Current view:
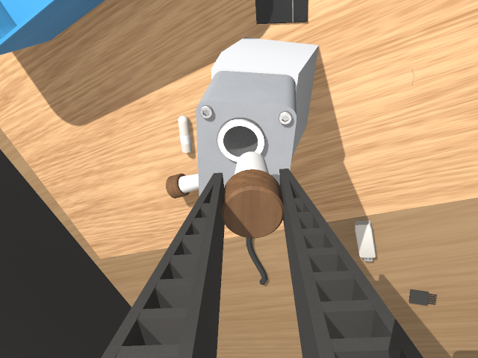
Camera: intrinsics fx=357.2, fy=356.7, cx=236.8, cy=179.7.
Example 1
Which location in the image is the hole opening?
[240, 142]
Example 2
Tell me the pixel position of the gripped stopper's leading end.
[251, 164]
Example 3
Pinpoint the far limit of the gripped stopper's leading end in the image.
[248, 177]
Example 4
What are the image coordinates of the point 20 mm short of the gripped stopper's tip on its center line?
[251, 185]
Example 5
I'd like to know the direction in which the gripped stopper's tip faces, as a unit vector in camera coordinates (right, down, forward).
[0.02, -0.49, 0.87]
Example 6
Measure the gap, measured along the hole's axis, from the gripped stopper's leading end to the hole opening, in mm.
12.2
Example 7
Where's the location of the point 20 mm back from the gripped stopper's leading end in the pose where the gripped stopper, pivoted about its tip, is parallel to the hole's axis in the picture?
[247, 188]
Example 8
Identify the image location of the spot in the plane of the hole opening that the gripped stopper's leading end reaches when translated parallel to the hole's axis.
[253, 152]
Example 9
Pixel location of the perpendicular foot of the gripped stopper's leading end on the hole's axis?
[237, 154]
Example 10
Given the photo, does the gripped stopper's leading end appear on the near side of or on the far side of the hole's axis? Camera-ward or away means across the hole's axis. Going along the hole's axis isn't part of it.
Far side
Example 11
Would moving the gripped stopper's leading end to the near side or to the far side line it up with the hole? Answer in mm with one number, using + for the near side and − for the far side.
4.4
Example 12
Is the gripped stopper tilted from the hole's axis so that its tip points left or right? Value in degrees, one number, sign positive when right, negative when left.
-5
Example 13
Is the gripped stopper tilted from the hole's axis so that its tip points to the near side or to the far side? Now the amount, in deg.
5 deg to the far side
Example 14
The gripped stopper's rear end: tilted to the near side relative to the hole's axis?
Yes
